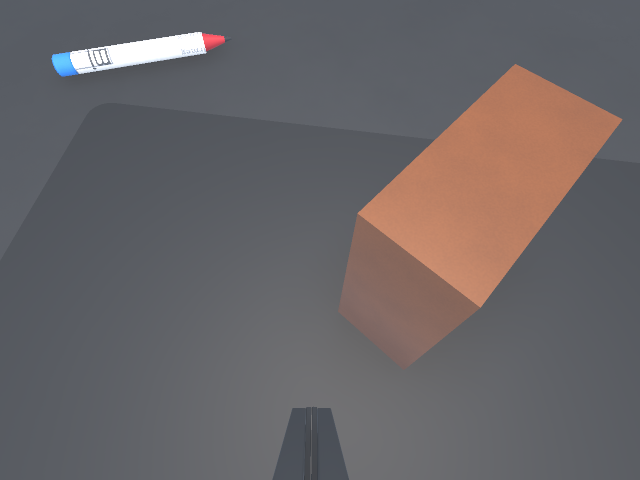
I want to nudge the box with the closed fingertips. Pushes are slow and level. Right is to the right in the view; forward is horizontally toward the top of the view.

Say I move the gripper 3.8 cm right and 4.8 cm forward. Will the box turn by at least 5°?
No.

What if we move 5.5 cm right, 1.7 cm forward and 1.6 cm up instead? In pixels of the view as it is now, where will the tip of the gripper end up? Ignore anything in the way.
(504, 355)

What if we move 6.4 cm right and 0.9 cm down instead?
(511, 425)
